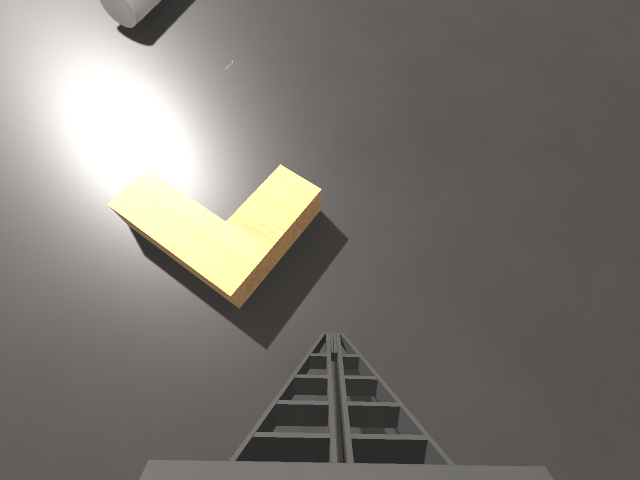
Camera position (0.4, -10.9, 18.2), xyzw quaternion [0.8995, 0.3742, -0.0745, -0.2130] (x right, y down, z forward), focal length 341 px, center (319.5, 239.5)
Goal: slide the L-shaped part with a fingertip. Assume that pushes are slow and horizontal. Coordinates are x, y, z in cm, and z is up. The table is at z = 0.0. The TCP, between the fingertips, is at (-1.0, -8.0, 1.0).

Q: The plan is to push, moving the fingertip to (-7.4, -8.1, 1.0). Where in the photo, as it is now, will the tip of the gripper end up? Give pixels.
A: (246, 254)

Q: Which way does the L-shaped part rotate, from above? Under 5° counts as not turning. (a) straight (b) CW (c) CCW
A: a

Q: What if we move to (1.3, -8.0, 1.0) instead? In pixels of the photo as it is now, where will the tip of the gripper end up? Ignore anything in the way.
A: (368, 372)

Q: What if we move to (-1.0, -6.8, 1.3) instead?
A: (349, 318)
